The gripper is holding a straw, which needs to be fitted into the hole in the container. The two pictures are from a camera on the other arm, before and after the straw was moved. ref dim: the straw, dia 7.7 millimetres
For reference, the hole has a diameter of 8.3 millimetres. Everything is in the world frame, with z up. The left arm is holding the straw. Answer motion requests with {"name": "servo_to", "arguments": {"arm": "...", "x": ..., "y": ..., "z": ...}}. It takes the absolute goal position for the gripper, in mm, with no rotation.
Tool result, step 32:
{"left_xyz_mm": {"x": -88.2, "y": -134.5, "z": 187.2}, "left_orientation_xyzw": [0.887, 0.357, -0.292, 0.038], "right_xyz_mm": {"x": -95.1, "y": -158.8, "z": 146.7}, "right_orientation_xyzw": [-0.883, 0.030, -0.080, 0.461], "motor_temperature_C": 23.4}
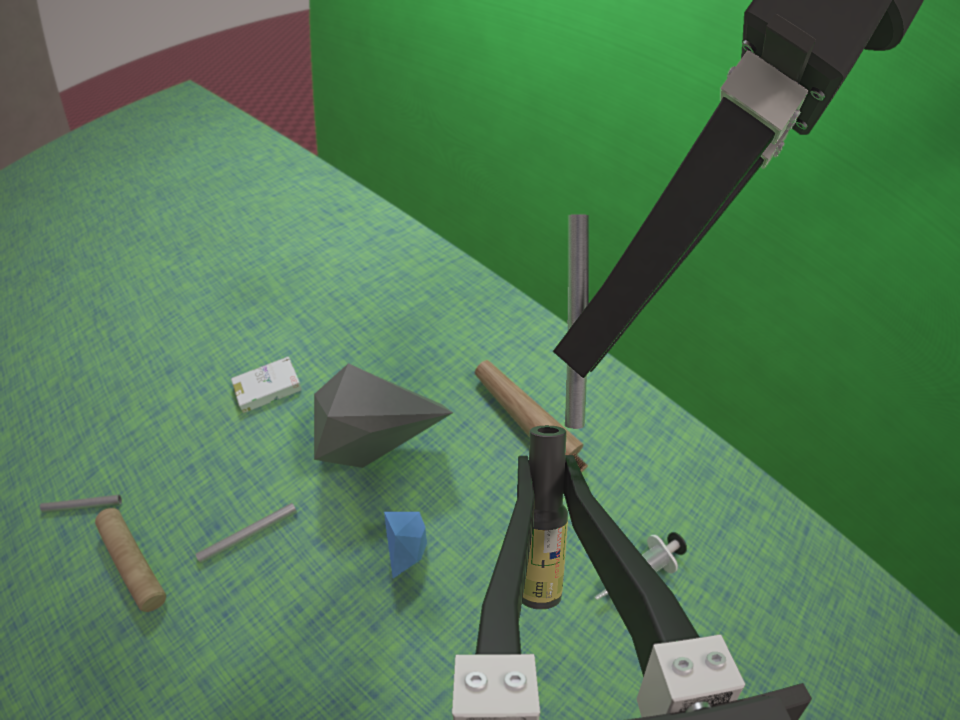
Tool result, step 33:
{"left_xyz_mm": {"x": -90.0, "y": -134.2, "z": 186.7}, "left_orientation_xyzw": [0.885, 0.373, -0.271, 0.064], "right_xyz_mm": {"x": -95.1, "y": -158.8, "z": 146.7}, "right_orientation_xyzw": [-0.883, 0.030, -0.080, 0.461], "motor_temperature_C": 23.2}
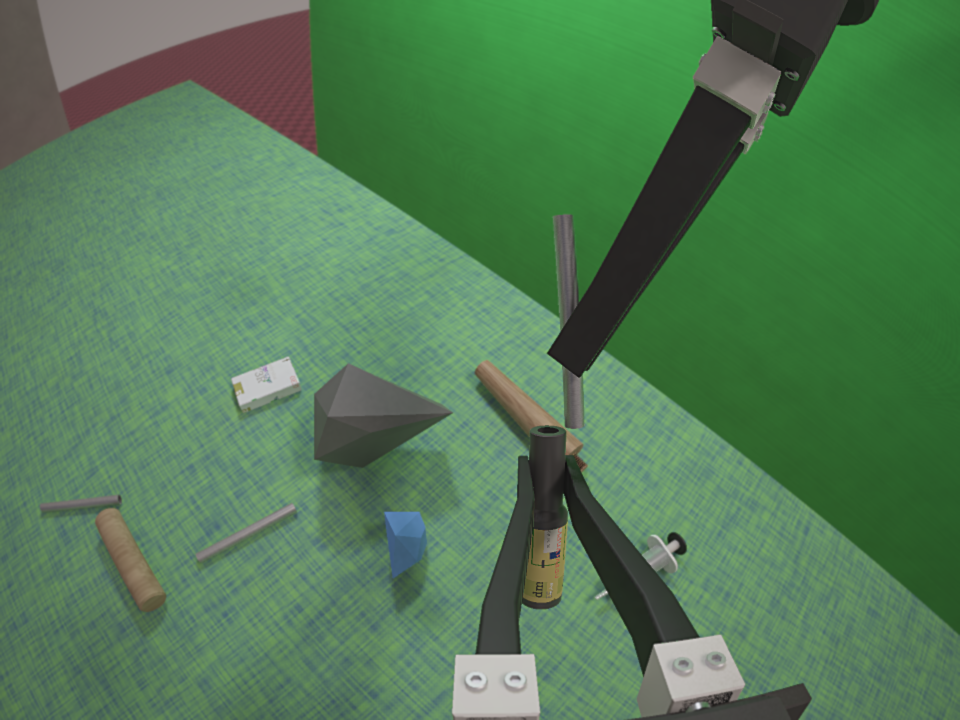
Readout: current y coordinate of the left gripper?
-134.2

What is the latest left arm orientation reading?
[0.885, 0.373, -0.271, 0.064]
